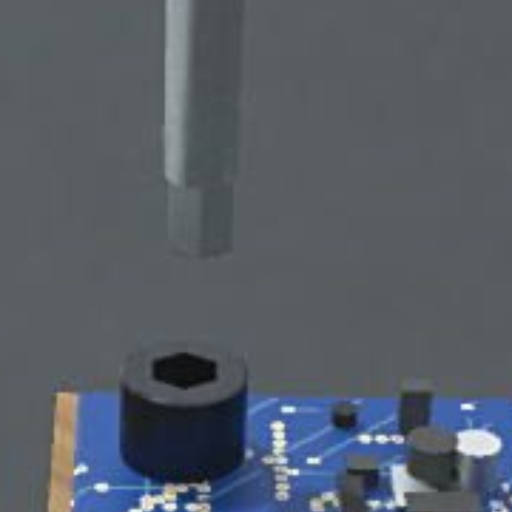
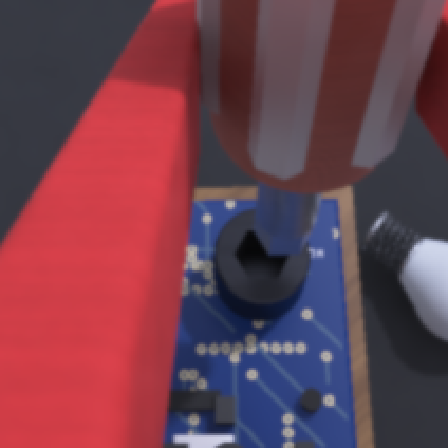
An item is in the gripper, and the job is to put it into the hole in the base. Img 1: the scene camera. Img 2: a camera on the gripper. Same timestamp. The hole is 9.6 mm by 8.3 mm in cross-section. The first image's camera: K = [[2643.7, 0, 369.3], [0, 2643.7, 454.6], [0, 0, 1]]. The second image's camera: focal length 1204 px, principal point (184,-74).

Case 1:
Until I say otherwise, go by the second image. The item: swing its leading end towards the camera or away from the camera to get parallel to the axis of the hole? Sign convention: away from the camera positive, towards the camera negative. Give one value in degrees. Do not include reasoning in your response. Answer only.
-0.1
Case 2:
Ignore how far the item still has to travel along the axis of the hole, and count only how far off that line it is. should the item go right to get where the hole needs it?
no
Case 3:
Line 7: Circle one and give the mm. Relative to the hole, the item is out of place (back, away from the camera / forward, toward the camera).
Forward, toward the camera, 0.9 mm
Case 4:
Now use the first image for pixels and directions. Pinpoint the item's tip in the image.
(199,244)
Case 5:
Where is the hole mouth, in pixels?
(184,370)
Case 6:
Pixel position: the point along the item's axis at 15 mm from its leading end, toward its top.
(202,135)
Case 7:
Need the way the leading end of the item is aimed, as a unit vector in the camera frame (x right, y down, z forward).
[-0.06, 0.84, 0.53]
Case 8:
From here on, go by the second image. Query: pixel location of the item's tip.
(282,230)
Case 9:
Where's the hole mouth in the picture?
(262,254)
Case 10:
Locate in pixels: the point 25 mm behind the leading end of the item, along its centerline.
(292,173)
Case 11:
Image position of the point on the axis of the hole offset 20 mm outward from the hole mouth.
(268,214)
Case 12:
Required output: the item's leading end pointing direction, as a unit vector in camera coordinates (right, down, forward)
[0.02, 0.53, 0.85]
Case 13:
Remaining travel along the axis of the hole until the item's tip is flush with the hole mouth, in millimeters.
16.9 mm
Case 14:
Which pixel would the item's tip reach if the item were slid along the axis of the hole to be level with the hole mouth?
(276,262)
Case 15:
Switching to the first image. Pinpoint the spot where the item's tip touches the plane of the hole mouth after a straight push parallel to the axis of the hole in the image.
(196,361)
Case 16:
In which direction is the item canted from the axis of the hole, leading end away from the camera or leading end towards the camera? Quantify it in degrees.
0.5 degrees away
